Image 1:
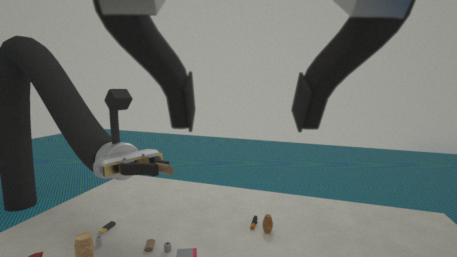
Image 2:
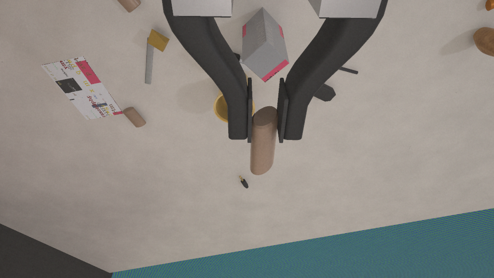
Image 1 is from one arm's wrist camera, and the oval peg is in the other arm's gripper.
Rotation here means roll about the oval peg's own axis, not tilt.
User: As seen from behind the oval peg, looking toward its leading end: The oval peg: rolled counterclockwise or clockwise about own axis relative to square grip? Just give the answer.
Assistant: clockwise
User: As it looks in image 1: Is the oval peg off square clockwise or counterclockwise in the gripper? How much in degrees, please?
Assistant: 26.5 deg counterclockwise
